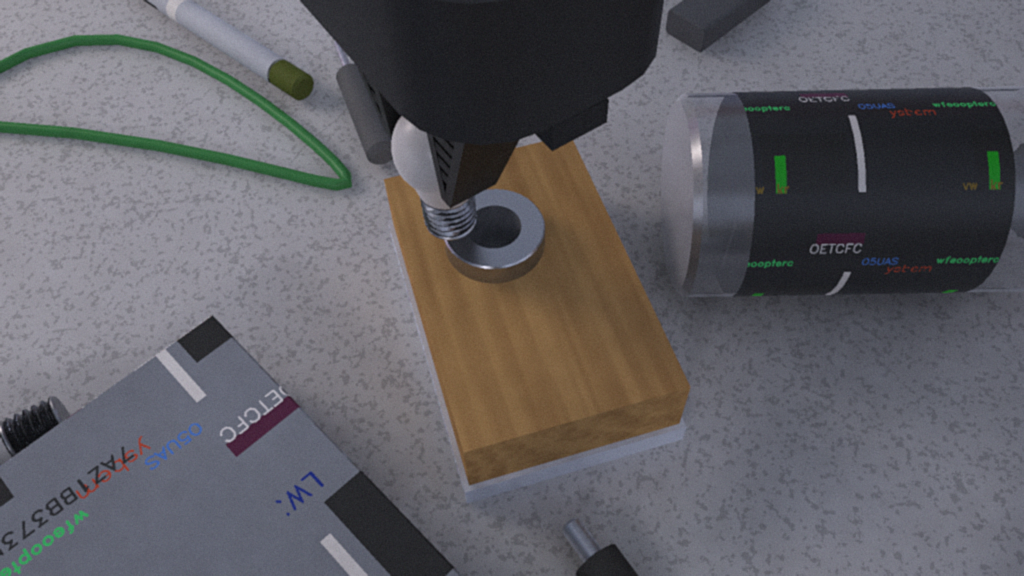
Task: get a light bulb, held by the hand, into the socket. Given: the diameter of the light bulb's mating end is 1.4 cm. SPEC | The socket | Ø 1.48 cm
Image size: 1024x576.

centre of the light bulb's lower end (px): (450, 220)
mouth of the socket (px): (493, 226)
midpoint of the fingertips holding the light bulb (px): (439, 157)
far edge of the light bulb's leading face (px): (449, 199)
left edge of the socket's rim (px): (466, 229)
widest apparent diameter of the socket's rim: 55 px
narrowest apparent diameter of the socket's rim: 43 px
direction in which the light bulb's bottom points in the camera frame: [0.03, 0.53, 0.85]
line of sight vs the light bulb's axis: 37 degrees
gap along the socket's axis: 5.2 mm

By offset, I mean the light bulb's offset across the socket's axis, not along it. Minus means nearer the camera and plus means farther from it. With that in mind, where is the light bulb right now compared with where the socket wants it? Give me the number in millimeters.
-0.7 mm

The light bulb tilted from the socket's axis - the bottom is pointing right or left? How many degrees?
right, 1 degree

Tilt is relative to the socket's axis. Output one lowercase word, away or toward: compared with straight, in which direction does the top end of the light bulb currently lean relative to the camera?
toward

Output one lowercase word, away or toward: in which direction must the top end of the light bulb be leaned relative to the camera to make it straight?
away
